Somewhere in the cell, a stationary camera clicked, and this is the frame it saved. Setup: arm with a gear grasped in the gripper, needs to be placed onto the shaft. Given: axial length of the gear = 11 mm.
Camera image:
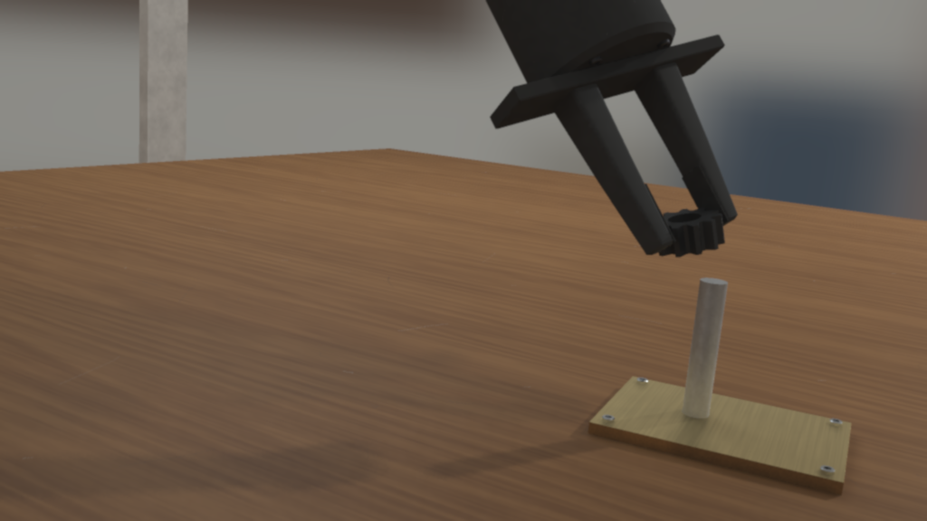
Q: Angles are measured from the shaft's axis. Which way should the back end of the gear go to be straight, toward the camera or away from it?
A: Away from the camera, by 8°.
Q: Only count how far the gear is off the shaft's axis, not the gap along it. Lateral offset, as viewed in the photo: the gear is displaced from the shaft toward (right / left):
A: Left
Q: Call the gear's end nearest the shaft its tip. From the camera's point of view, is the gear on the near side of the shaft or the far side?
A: The far side.
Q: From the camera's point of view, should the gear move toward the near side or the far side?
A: Toward the near side.
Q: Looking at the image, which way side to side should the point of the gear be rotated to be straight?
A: Left
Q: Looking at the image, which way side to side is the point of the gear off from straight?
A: Right
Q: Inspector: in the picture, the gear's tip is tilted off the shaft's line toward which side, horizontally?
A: Right
